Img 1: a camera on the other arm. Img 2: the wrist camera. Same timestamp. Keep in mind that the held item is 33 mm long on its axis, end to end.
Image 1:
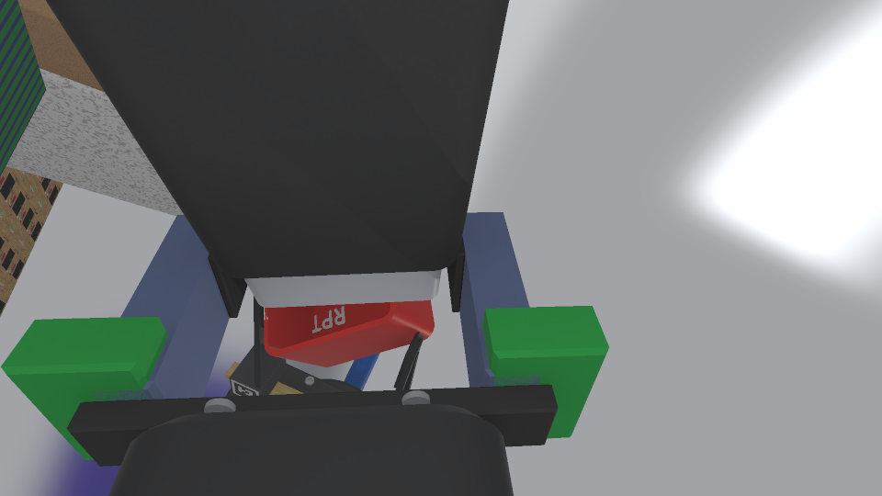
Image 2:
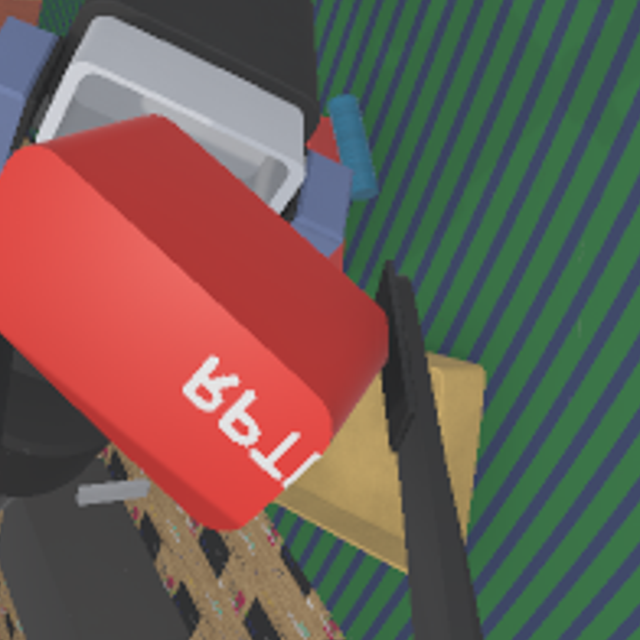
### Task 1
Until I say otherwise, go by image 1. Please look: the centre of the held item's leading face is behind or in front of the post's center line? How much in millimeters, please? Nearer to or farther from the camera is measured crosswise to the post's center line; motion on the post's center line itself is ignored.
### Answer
Behind, 9.5 mm
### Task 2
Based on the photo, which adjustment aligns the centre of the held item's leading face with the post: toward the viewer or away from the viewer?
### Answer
Toward
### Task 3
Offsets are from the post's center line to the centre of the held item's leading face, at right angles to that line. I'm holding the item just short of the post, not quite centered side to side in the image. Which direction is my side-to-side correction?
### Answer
Rightward.
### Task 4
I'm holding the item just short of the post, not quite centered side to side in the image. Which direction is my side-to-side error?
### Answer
Leftward.
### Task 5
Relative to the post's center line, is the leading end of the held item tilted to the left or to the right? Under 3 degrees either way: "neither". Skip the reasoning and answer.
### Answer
Left
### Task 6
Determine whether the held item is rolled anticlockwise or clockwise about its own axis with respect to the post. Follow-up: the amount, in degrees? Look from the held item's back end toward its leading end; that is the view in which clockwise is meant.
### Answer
Clockwise, 3.7 degrees
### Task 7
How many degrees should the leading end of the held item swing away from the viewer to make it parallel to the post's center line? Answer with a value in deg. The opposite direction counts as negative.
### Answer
0.8
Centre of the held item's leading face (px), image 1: (325, 302)
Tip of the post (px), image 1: (349, 267)
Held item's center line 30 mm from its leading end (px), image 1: (367, 319)
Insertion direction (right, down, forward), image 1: [0.07, -0.52, -0.85]
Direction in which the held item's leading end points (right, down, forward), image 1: [-0.39, -0.33, -0.86]
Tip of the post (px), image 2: (169, 157)
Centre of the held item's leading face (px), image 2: (227, 275)
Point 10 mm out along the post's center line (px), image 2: (163, 184)
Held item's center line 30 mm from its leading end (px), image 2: (136, 337)
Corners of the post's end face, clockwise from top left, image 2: (73, 55), (311, 169), (253, 249), (30, 149)
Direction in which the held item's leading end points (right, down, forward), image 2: [0.44, -0.34, 0.83]
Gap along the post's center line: 37.2 mm
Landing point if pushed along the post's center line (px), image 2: (239, 158)
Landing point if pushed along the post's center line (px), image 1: (309, 249)
